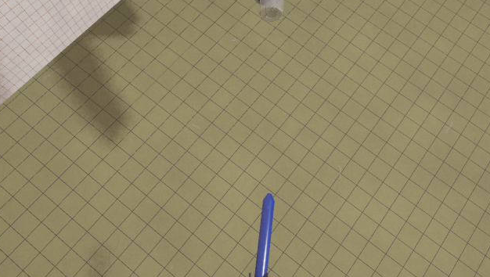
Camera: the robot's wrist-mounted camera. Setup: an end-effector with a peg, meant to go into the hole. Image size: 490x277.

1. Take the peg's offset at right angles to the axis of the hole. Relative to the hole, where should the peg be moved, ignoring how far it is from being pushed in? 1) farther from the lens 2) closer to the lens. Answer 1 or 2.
2
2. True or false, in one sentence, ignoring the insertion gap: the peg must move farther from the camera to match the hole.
False, it must not move farther from the camera.
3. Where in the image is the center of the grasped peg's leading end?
[269, 193]
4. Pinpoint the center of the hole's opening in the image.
[271, 14]
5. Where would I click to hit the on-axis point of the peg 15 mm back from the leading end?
[264, 237]
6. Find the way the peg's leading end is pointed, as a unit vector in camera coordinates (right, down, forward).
[0.11, -0.97, 0.22]
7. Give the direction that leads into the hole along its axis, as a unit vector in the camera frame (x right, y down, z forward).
[0.02, -0.97, 0.26]
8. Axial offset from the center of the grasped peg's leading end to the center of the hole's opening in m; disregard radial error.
0.0692 m
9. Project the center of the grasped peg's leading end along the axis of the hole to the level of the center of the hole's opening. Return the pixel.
[271, 21]
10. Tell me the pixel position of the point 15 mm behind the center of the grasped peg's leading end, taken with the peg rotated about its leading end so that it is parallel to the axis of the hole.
[269, 237]
